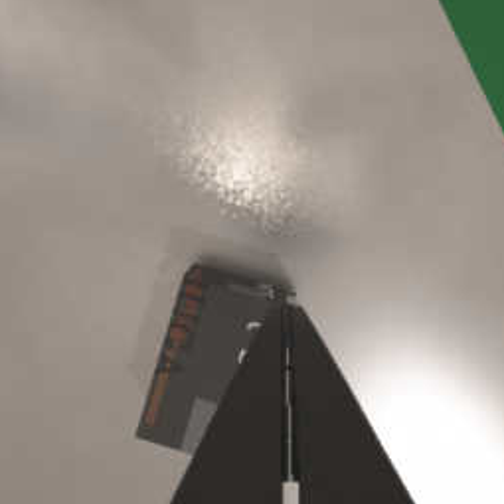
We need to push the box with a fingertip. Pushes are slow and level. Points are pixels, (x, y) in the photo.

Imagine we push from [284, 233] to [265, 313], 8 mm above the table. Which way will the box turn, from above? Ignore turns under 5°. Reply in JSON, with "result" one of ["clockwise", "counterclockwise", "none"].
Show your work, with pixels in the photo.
In the photo, it goes mostly down.
The center of mass is at [220, 360].
The push's line passes right of the center of mass.
Pushing down, right of the center of mass, turns it clockwise.
Answer: {"result": "clockwise"}
